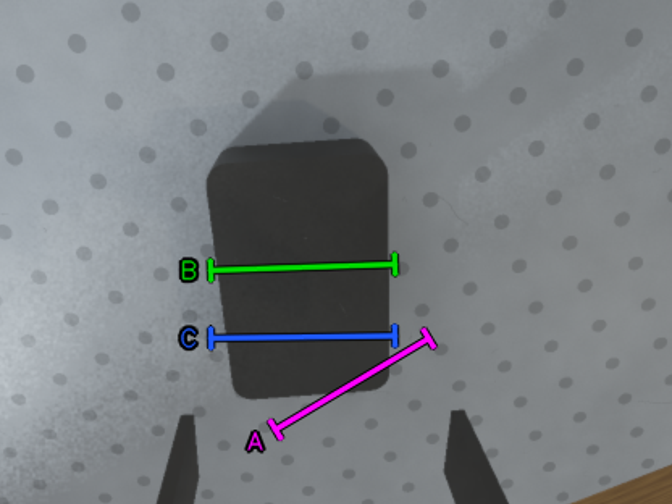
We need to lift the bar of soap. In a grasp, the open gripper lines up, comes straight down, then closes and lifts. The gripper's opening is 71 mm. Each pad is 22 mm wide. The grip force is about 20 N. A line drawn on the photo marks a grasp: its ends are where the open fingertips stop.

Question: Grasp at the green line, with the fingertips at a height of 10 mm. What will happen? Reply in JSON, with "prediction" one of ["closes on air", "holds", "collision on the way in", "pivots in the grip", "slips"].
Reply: {"prediction": "holds"}
